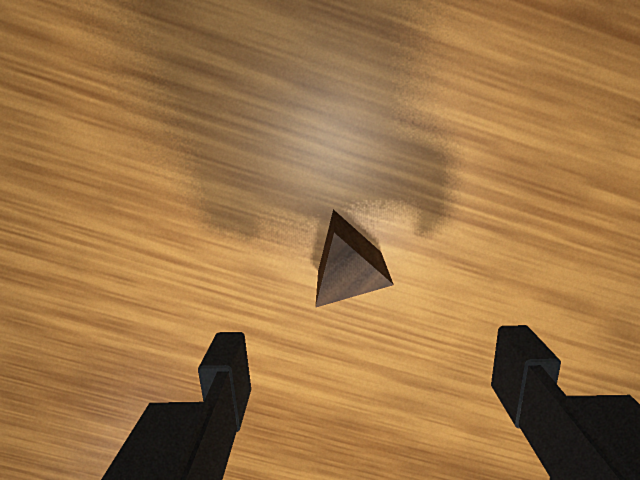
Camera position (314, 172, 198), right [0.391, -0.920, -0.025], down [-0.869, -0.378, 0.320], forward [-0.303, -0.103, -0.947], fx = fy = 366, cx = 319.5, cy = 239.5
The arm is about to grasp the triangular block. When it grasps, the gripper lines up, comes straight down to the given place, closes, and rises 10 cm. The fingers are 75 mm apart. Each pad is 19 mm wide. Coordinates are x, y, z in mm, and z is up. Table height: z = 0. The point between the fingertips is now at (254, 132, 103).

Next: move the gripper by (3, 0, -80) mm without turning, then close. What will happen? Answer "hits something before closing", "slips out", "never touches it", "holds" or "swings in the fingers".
holds
